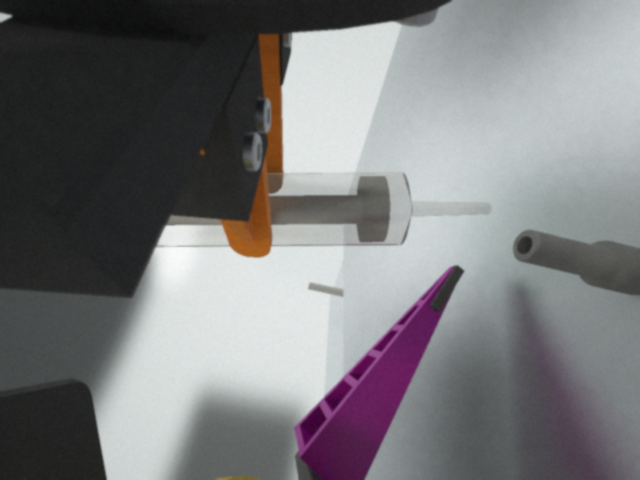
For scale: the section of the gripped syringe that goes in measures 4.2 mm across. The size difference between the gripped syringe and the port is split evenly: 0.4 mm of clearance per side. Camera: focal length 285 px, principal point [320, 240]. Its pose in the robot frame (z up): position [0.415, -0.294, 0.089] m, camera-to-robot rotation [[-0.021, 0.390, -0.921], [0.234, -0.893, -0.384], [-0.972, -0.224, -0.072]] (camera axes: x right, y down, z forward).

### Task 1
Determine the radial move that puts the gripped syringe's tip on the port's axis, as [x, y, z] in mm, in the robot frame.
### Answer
[6.8, -5.9, 0.0]
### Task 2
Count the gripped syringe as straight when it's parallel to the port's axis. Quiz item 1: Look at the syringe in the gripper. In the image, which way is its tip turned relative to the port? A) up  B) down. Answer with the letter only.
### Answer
A
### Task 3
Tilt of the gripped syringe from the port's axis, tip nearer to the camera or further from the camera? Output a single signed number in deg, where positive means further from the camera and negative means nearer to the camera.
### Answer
-1
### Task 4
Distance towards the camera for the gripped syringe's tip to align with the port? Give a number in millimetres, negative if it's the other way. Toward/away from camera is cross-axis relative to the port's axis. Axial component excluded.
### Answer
5.5
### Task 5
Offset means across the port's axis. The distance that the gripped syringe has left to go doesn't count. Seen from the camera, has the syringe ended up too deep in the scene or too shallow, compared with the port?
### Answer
Too deep
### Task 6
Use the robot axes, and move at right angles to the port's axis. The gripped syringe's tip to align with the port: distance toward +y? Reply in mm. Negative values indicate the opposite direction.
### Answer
-5.9
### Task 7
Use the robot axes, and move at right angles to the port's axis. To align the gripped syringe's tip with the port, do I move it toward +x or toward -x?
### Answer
+x
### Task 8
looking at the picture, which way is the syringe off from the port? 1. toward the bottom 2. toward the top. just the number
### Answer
2
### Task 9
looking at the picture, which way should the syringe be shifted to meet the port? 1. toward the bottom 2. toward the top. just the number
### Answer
1
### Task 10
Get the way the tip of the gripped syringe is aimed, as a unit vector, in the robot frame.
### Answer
[-0.02, 0.24, -0.97]
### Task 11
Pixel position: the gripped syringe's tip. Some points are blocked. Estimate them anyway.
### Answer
[487, 208]
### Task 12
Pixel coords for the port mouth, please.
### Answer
[524, 245]
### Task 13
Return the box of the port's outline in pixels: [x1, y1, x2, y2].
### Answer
[517, 236, 532, 254]
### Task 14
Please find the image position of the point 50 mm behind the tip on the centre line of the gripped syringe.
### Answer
[304, 210]
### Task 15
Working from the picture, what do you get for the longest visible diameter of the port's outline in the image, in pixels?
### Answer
19 px
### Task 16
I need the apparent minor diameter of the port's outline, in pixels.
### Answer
14 px
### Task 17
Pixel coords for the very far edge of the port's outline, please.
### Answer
[517, 243]
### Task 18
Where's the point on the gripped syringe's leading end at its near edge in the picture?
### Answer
[491, 208]
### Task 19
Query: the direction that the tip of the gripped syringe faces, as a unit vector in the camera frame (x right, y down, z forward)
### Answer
[1.00, -0.01, 0.00]
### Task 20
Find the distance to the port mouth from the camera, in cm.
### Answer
9.1 cm
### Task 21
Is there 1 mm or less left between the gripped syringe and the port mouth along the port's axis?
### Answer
no
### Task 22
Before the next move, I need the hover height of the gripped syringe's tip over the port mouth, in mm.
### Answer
9.4 mm
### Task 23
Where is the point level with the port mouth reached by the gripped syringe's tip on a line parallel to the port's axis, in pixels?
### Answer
[519, 216]
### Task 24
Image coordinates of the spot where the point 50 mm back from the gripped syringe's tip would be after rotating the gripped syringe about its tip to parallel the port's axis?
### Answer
[308, 163]
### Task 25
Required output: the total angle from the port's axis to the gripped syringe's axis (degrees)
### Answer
14°
